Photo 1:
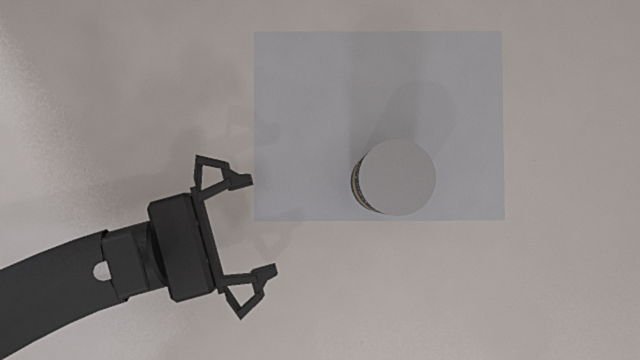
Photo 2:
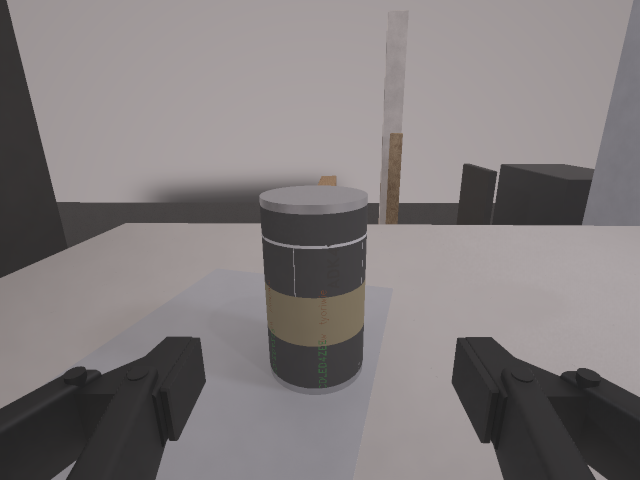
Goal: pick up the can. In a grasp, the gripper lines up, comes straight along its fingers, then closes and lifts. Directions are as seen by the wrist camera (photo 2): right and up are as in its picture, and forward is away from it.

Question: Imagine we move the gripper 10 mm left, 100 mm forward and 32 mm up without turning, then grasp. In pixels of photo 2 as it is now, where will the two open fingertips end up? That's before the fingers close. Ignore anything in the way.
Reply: (243, 246) and (370, 246)

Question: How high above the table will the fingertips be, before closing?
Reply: 94 mm

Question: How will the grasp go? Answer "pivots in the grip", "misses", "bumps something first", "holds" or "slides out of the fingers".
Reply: slides out of the fingers

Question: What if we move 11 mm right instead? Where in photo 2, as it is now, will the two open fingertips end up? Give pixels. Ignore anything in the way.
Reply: (241, 359) and (491, 360)

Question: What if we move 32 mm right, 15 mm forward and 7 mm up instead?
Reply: (312, 323) and (532, 323)

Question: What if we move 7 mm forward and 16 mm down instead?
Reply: (211, 400) and (444, 401)
